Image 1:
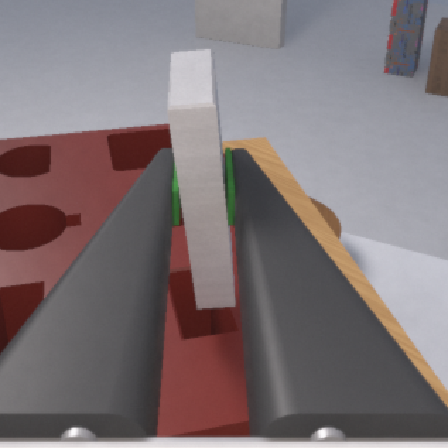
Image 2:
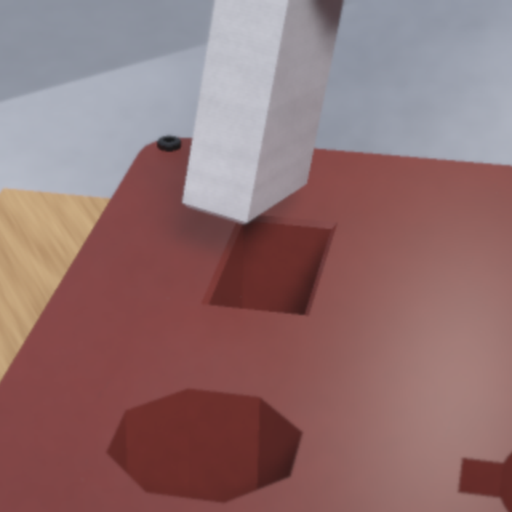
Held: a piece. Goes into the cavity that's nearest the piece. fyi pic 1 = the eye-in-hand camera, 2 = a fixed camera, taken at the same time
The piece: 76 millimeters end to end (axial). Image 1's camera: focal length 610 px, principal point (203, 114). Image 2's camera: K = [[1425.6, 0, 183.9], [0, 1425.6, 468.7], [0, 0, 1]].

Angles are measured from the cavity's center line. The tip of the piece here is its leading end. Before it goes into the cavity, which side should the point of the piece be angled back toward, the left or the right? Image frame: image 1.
It should be angled back toward the left.

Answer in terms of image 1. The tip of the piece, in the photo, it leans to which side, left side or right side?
right

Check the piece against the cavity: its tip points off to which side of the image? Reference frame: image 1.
Right

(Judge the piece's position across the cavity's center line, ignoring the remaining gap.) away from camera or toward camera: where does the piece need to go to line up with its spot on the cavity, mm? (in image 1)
away from camera, 1 mm

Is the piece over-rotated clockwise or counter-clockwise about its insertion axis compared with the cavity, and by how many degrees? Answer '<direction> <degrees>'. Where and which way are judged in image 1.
clockwise 13

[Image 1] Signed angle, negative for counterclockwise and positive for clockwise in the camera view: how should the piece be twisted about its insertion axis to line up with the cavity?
-13°

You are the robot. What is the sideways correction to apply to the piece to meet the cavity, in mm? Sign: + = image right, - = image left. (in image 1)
-6 mm

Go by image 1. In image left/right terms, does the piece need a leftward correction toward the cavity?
Yes

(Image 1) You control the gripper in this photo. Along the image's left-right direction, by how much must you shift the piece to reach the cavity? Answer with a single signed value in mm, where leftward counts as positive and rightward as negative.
+6 mm

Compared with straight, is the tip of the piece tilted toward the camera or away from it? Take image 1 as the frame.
The tip is tilted 10° away from the camera.

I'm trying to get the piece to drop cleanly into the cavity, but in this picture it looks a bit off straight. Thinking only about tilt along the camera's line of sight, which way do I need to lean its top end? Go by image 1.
Away from the camera
